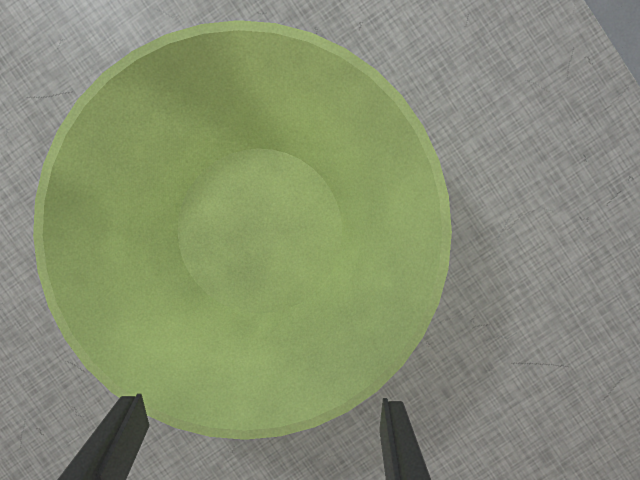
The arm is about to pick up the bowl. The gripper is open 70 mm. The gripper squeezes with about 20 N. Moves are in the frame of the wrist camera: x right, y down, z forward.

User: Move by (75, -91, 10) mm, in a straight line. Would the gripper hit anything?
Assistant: No

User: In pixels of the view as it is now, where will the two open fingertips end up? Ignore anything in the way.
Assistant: (390, 116) and (609, 118)
